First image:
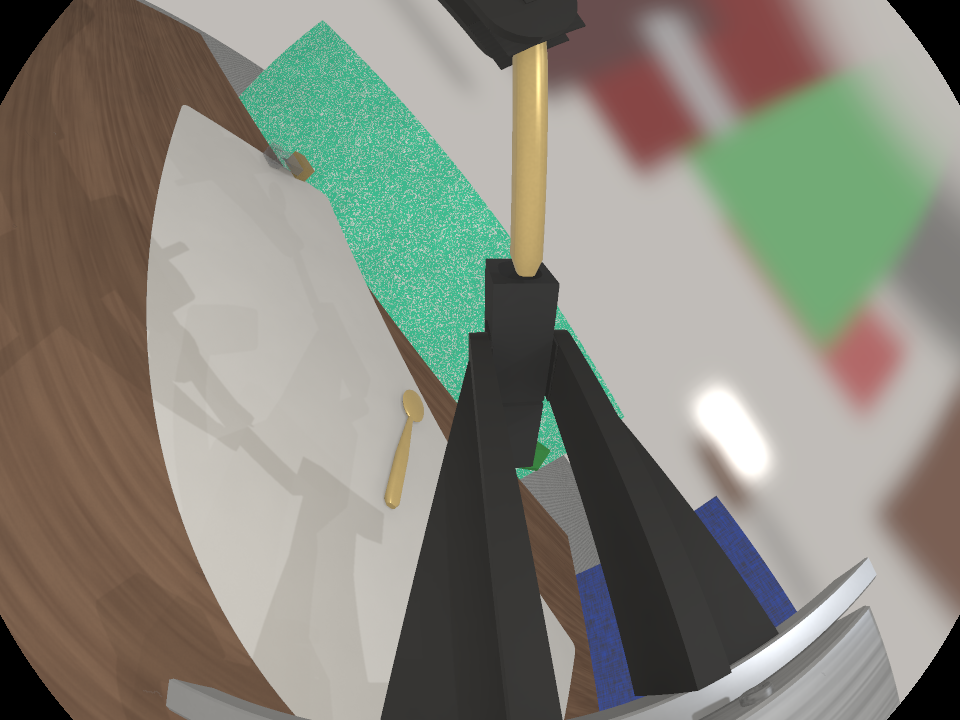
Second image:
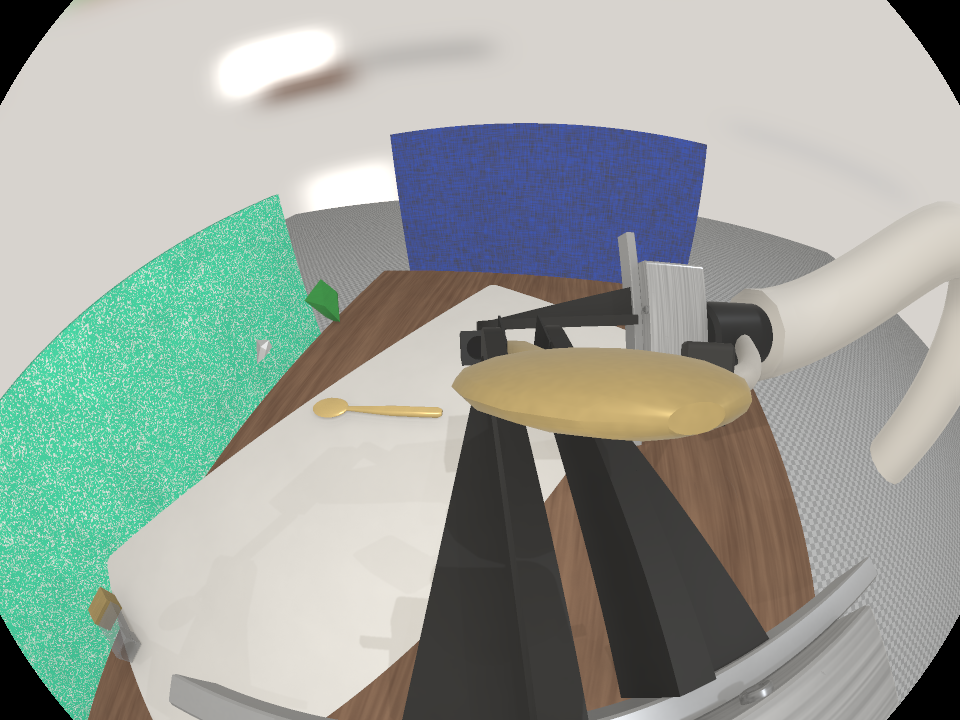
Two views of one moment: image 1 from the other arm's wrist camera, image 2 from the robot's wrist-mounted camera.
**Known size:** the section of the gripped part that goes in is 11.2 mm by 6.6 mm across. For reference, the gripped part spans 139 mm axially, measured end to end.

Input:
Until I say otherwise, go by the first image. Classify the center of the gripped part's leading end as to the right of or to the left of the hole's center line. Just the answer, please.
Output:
Right
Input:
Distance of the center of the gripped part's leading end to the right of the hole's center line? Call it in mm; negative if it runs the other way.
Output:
1.5
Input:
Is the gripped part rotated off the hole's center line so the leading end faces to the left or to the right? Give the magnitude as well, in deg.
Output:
Right, 1 deg
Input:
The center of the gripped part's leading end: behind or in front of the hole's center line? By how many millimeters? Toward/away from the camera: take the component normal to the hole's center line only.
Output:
In front, 9.1 mm
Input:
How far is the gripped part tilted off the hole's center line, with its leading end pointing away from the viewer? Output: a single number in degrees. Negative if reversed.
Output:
-4
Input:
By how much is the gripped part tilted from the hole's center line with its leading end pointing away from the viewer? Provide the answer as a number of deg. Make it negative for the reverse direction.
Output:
-4
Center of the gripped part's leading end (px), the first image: (525, 272)
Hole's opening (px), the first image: (519, 269)
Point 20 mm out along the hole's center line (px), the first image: (522, 193)
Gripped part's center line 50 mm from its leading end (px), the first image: (529, 60)
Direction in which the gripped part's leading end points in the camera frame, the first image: [0.00, 0.87, 0.50]
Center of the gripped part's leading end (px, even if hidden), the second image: (504, 347)
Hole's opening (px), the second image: (483, 347)
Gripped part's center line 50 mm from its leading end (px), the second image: (516, 351)
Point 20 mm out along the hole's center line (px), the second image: (487, 348)
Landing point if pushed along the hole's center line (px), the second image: (503, 347)
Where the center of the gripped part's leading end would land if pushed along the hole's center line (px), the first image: (524, 282)
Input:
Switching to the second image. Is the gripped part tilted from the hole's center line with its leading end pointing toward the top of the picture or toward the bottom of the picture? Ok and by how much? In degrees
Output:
0 deg
